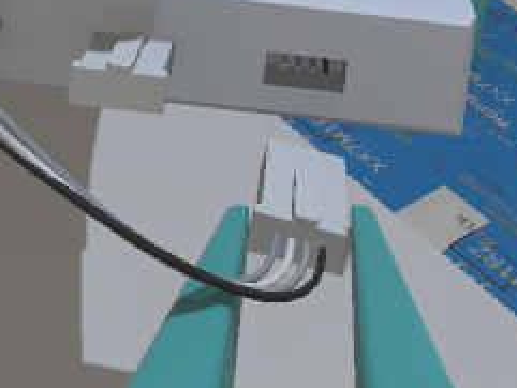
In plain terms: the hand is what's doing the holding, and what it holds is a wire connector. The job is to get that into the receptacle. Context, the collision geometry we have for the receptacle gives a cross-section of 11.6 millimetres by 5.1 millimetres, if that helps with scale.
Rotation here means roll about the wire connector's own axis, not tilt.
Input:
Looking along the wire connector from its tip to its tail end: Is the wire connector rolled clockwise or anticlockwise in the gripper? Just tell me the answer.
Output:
anticlockwise

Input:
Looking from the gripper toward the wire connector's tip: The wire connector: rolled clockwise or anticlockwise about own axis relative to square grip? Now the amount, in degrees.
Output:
clockwise, 15.3°
